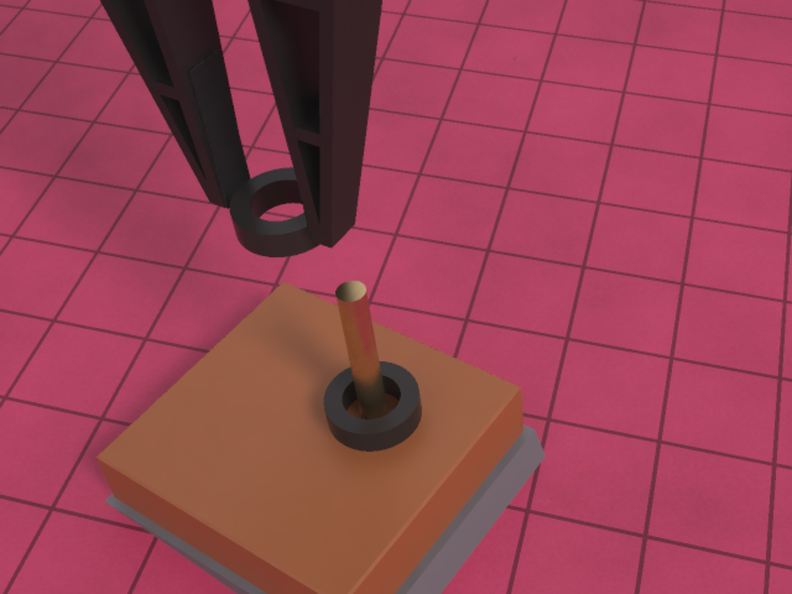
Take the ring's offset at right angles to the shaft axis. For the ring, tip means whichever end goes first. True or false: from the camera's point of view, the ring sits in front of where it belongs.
False
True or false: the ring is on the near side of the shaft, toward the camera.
False
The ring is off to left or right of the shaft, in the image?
Left
